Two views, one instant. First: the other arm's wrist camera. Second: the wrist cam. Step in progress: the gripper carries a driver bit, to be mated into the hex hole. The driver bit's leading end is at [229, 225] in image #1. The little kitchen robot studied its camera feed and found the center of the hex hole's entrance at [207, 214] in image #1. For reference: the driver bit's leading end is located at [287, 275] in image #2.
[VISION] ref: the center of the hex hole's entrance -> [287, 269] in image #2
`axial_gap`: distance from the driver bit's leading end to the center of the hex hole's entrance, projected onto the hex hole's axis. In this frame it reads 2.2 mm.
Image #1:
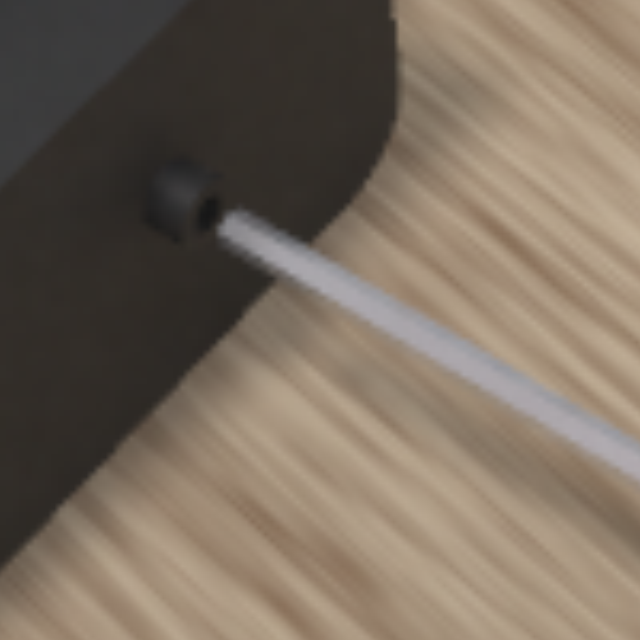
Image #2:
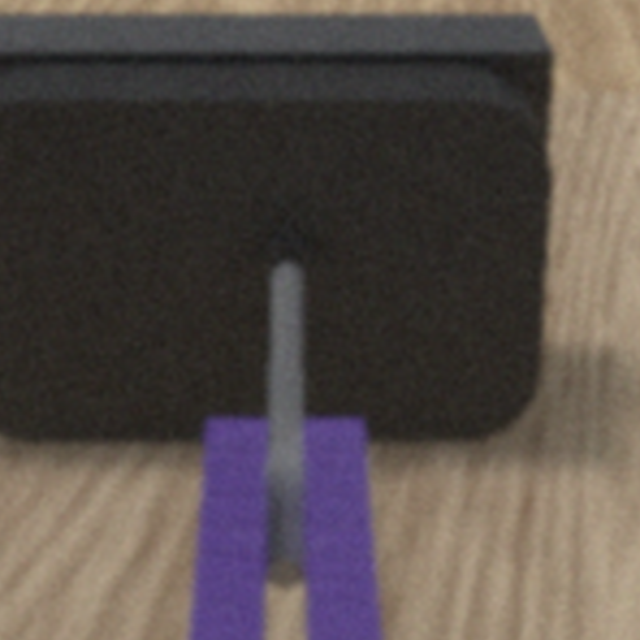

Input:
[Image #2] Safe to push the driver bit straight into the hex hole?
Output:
Yes. It's lined up and straight, so guide it straight in.
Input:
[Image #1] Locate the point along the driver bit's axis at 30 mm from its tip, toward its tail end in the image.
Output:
[535, 405]
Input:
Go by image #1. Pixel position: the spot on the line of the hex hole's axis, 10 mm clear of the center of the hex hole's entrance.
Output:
[307, 272]
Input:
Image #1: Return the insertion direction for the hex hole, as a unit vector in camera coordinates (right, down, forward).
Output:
[-0.82, -0.47, 0.33]
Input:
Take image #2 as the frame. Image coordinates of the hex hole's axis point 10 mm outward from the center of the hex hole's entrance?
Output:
[287, 305]
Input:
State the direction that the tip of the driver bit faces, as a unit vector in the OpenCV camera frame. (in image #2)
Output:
[0.00, -0.40, 0.92]
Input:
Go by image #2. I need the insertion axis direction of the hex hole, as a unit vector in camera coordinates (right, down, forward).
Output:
[0.00, -0.40, 0.92]
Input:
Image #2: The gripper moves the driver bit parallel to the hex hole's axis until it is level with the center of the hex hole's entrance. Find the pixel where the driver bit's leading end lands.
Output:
[287, 268]
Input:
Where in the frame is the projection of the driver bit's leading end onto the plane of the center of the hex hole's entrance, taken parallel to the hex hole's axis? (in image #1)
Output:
[207, 213]
